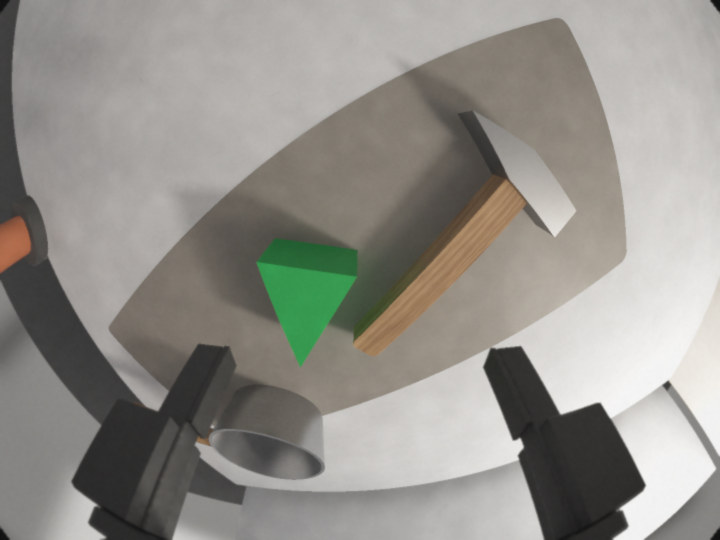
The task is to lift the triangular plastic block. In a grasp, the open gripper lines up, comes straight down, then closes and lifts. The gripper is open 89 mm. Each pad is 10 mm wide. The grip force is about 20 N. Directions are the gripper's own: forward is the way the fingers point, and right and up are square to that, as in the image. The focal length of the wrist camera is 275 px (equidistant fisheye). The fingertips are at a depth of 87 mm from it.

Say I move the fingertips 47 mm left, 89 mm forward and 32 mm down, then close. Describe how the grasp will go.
It's held firmly, and lifts cleanly.

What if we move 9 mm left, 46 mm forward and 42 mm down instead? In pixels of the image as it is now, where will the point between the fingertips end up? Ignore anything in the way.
(343, 354)

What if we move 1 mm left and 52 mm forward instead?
(358, 284)

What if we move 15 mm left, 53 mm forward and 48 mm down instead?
(334, 352)

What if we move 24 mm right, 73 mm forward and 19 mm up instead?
(405, 232)
